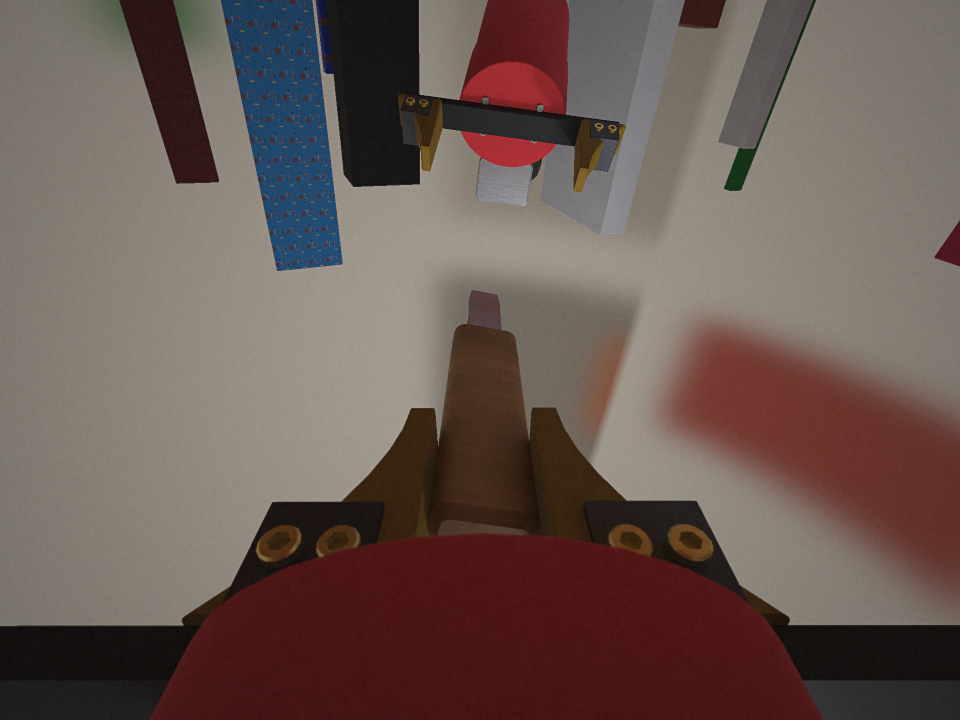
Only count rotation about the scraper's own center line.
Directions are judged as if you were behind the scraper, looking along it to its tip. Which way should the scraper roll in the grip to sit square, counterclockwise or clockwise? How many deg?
Counterclockwise, 12°
